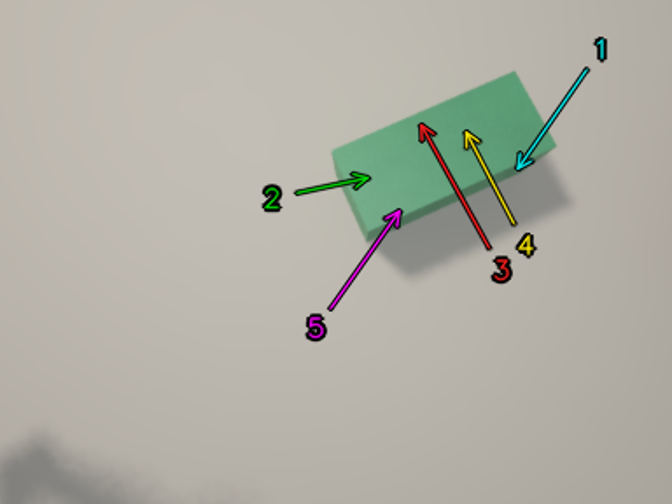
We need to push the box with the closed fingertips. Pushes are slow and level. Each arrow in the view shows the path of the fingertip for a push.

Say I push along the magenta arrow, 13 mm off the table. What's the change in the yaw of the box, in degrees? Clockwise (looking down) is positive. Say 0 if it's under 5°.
14
